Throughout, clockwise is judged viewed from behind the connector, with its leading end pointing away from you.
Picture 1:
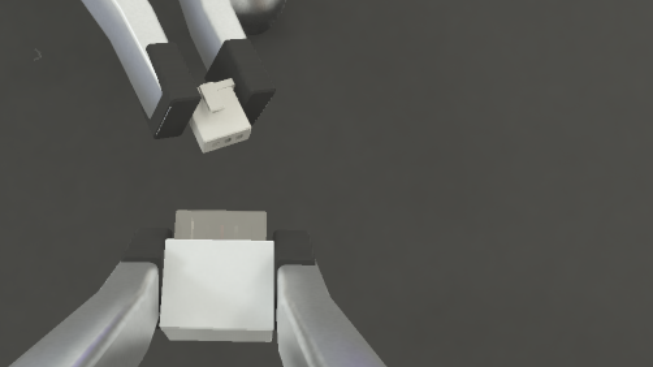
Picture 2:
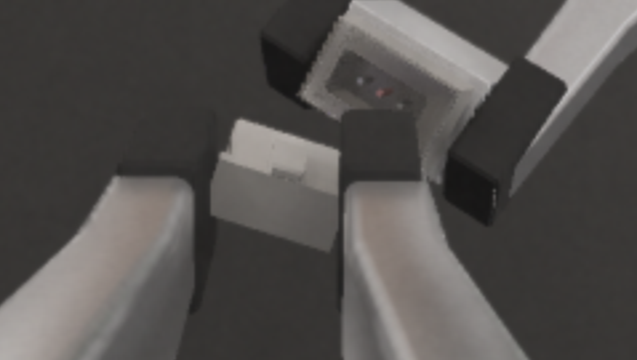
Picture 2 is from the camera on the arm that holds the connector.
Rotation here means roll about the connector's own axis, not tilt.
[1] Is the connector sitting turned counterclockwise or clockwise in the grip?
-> Clockwise
